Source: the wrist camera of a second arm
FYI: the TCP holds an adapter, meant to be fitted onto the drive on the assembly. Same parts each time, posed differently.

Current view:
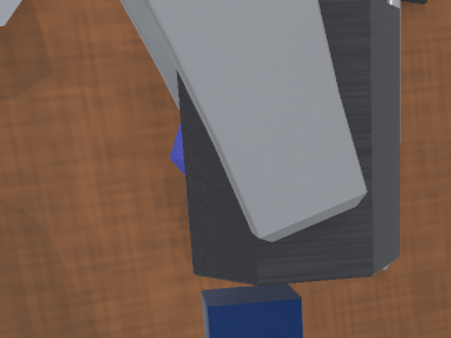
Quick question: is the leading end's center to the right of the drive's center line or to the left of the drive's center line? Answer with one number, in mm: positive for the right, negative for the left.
7
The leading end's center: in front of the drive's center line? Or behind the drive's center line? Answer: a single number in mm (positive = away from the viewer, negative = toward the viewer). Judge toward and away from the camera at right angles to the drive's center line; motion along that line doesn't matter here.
1

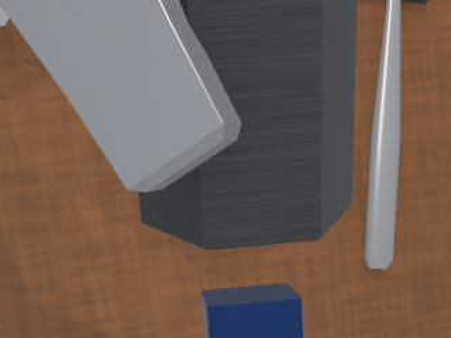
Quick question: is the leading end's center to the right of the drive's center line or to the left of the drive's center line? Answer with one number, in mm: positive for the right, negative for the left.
0
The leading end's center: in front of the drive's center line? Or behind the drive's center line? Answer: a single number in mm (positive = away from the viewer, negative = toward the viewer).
2

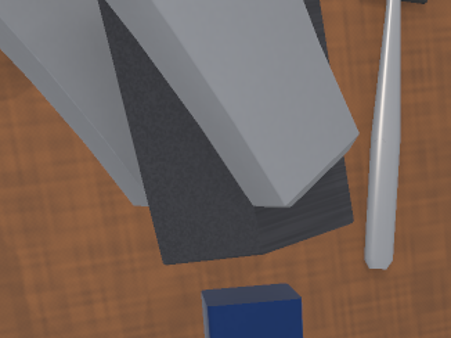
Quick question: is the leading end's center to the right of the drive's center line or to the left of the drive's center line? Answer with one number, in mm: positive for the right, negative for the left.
1
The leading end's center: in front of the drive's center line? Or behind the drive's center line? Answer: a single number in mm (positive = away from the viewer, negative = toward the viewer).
1

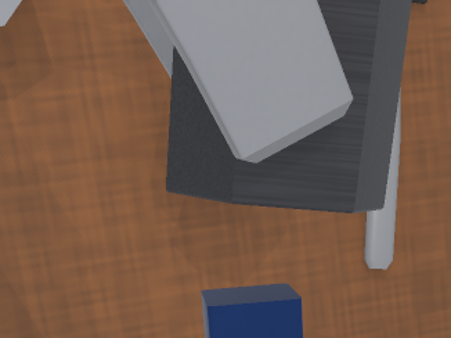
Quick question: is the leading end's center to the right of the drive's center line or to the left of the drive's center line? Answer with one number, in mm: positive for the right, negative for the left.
4
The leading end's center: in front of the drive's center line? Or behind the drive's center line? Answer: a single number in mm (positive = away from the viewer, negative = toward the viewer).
-2

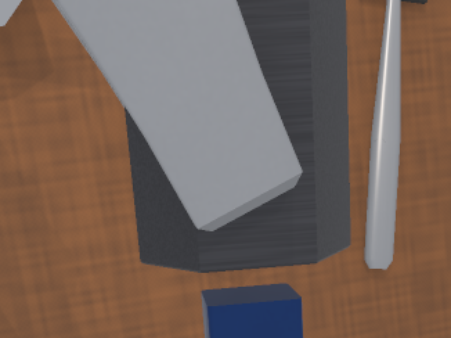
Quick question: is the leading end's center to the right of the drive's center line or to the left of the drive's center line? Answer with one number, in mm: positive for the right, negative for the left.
0
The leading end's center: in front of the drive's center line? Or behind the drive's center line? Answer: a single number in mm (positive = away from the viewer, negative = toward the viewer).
0

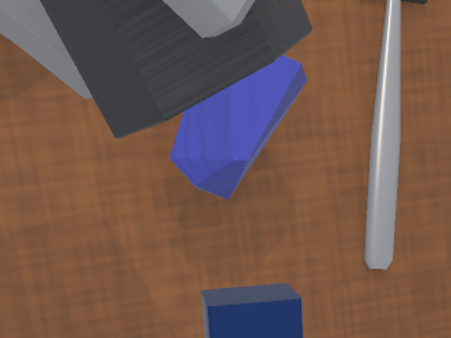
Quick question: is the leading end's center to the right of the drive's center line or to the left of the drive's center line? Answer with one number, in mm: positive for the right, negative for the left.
-3
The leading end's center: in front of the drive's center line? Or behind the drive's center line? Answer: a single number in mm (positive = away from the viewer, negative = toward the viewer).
2

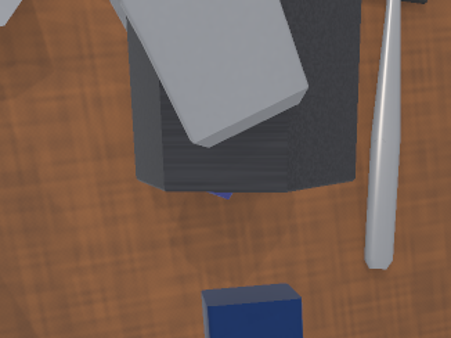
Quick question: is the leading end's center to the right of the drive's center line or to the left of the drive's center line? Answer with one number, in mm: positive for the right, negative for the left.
0
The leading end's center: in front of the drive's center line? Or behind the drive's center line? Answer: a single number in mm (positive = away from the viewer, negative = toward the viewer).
-2

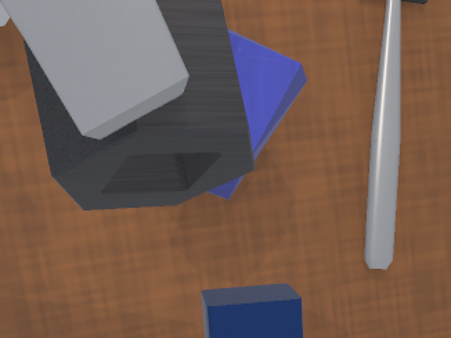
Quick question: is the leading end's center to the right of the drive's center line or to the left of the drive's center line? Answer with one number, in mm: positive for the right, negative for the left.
-11
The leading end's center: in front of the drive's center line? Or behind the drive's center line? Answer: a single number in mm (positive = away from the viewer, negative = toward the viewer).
0
